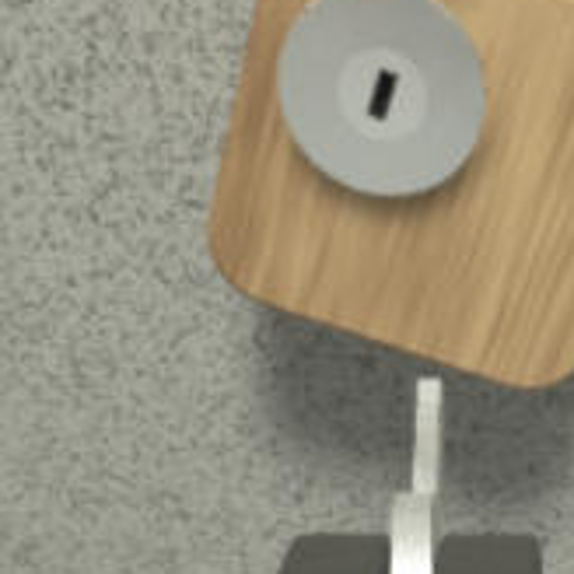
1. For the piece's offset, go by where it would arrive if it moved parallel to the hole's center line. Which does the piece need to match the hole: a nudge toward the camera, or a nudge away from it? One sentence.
It needs a nudge toward the camera.
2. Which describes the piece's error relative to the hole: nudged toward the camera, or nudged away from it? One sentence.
It's nudged away from the camera.
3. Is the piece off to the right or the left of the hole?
It's off to the right.
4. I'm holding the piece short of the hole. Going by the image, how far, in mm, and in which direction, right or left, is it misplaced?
15 mm, right
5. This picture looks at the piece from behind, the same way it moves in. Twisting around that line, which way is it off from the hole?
Counterclockwise.
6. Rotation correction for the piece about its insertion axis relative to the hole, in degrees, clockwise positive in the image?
+22.6
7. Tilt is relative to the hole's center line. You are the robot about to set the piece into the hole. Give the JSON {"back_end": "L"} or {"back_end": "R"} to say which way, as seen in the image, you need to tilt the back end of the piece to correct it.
{"back_end": "L"}
